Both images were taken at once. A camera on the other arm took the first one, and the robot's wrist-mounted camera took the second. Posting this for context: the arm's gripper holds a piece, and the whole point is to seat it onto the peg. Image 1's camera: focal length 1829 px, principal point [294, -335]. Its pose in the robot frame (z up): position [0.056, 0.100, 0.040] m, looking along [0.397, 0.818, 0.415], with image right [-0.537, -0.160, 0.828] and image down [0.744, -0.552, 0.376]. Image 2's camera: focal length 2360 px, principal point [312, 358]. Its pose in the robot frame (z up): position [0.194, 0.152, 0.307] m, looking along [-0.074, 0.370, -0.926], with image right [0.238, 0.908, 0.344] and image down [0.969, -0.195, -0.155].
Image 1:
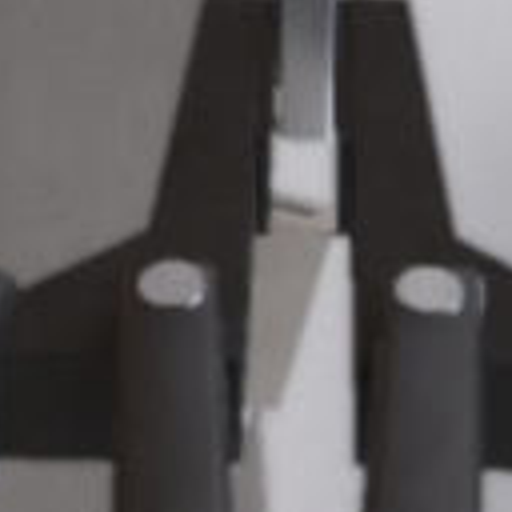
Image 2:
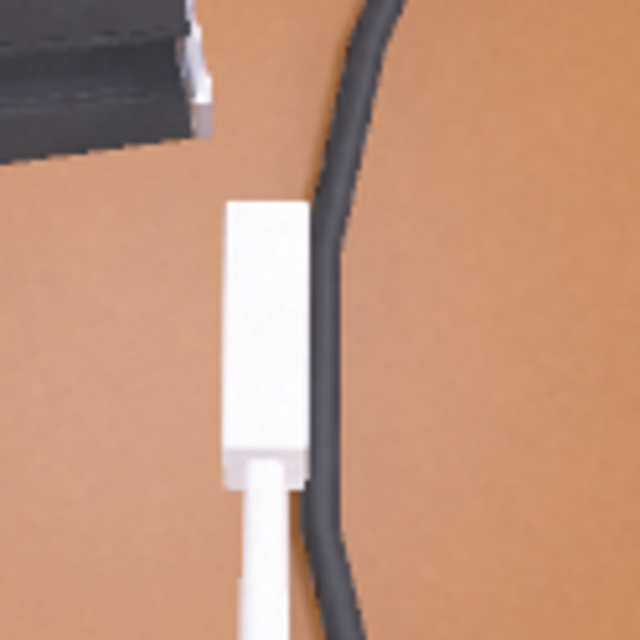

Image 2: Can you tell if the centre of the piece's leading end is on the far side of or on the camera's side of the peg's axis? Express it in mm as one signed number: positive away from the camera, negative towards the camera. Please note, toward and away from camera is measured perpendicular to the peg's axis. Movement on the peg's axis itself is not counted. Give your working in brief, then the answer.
Image 2: leading end at [265, 225], peg at [203, 121]
Image 1: leading end at [288, 207], peg at [303, 138]
Let g be the gap along the axis, d the offset away from image 2's camera, and s the offset to the right in image 2
s ≈ 3.1 mm
In image 2 it looks 9.0 mm out along the axis: 0.74 g + 0.68 d - 0.01 s = 9.0
In image 1 it looks -1.4 mm across the axis (right is positive): -0.99 d + 0.11 s = -1.4
Solving: g = 10.6 mm, d = 1.8 mm
=> 1.8
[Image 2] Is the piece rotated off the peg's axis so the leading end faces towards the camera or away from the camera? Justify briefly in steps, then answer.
If it were straight, the piece would be seen about 50° from end-on
It's seen about 64° from end-on
Its tail end leans 64 - 50 = 14° away from the camera, so its leading end points towards the camera
=> Towards
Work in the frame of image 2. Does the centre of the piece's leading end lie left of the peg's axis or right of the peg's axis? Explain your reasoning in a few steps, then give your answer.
Leading end at [265, 225], peg at [203, 121]
Gap along the axis ≈ 10.6 mm
Pushed straight on, it lands at [244, 128]
Its miss has a component of 38.8 px right
Scale that way ≈ 12.32 px/mm
Offset = 38.8 / 12.32 = 3.1 mm
=> Right
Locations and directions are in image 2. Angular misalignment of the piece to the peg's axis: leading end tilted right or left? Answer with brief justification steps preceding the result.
Leading end at [265, 225]
30 mm back along its center line: [264, 591]
If it were straight, that would be at [333, 542]
The difference has a component of 78.4 px left
At about 13.78 px/mm, that's 78.4 / 13.78 = 5.7 mm
Its tail end leans asin(5.7 / 30) = 11° that way, so its leading end points right
=> Right
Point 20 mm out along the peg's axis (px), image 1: [300, 306]
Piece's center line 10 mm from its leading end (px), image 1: [261, 295]
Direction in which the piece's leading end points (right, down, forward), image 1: [0.27, -0.94, -0.19]
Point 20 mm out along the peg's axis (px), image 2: [242, 313]
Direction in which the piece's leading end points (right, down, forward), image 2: [0.00, -0.92, 0.38]
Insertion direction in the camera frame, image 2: [-0.17, -0.79, 0.59]
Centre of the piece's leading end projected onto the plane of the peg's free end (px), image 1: [289, 117]
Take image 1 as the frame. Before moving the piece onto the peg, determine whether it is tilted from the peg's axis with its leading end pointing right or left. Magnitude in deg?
Right, 15 deg
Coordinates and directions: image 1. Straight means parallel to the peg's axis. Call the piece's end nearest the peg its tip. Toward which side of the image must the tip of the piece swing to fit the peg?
Left
